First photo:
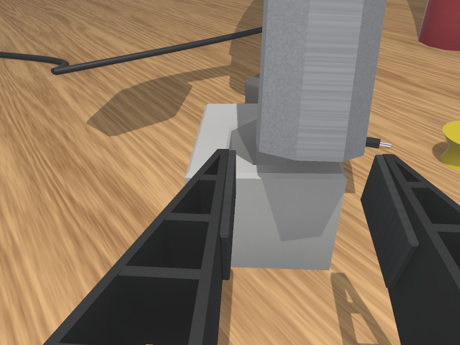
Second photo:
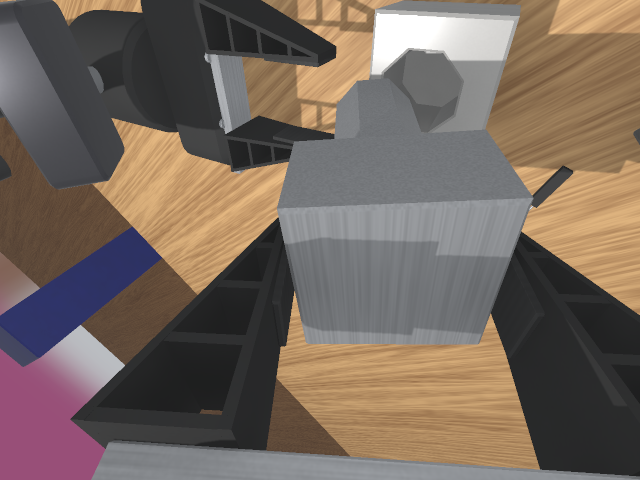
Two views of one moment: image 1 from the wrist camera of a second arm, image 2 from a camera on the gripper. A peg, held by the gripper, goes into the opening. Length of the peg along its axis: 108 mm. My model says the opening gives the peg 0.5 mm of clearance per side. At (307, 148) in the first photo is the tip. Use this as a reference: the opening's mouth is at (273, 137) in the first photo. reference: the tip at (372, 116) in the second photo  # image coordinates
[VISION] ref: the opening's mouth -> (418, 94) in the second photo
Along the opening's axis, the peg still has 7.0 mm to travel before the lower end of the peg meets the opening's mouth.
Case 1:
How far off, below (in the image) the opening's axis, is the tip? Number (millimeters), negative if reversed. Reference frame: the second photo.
+10.5
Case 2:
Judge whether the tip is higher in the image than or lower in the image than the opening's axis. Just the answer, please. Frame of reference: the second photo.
Lower
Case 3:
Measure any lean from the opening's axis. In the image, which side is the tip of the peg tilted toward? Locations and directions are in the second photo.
Left
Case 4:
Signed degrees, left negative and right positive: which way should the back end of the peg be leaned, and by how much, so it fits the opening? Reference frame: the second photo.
-21°
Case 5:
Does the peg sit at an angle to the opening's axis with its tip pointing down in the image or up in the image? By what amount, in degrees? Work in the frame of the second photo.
3° up
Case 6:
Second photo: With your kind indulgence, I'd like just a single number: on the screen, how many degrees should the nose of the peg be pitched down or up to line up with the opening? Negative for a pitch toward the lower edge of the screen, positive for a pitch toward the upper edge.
-3°
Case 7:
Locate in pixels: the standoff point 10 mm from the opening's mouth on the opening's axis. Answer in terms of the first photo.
(274, 115)
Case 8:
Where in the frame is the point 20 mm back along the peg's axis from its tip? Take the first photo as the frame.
(313, 87)
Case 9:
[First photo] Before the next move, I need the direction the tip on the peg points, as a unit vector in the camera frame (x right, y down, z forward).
[-0.03, 0.96, 0.28]
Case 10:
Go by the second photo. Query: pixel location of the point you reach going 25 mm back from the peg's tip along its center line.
(375, 139)
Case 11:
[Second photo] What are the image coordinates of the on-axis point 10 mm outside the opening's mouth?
(413, 100)
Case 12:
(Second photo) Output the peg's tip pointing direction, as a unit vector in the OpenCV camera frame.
[0.06, -0.66, 0.74]
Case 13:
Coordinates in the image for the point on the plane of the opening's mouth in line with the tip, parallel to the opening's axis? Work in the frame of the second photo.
(376, 111)
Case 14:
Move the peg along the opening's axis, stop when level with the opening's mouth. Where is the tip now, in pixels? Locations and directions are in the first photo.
(305, 165)
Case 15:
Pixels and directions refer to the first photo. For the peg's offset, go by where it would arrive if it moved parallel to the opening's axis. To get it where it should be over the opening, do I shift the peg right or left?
left
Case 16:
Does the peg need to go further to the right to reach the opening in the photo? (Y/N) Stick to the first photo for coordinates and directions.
N
